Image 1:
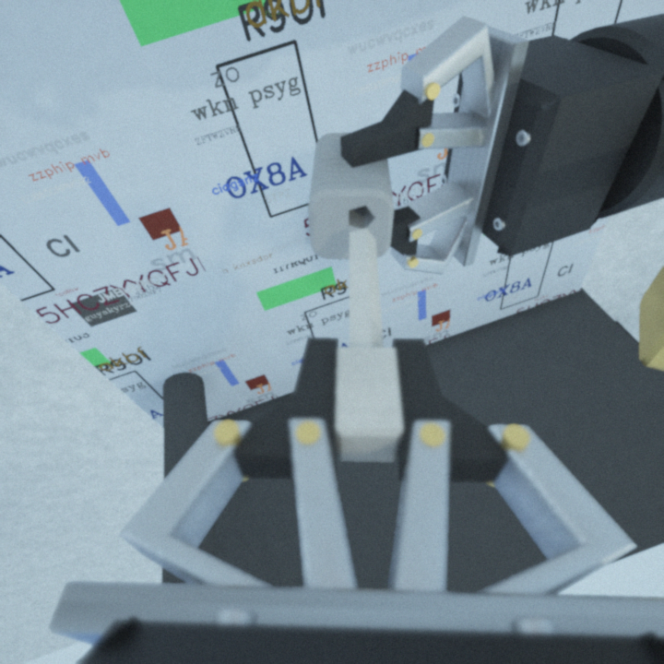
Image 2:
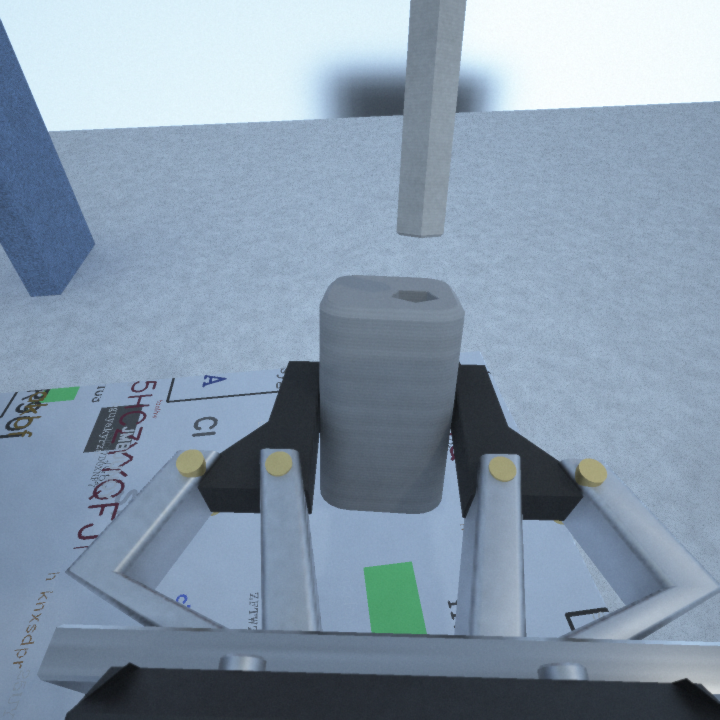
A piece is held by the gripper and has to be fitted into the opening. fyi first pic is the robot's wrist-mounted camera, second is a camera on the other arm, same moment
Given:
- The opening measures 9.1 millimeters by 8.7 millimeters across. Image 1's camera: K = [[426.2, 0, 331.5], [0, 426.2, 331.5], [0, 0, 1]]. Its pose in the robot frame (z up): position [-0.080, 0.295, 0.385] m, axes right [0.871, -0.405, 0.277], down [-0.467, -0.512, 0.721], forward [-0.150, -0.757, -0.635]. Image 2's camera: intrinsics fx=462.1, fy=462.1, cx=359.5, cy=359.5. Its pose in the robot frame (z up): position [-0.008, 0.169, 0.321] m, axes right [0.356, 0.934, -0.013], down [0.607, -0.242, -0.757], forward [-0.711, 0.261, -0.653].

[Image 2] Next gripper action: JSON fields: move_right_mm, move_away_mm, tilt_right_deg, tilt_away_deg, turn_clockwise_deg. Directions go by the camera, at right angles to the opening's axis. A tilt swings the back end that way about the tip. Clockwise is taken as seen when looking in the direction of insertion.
{"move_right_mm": 0.0, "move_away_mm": 0.0, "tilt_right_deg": 0, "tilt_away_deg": 0, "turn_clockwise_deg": 0}
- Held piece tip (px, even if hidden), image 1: [361, 238]
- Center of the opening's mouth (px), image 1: [360, 218]
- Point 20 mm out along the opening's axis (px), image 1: [361, 255]
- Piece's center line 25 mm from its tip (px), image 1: [362, 293]
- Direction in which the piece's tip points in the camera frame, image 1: [0.03, -0.74, 0.68]
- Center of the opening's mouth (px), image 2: [414, 295]
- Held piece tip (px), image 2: [419, 234]
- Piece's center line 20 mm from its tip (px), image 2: [428, 112]
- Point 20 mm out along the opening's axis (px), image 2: [423, 185]
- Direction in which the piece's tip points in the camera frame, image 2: [-0.03, 0.92, 0.39]
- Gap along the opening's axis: 11.5 mm
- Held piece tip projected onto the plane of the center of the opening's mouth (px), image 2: [414, 295]
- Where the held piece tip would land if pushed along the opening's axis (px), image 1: [360, 218]
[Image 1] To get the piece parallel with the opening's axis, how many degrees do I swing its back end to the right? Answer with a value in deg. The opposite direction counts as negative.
0
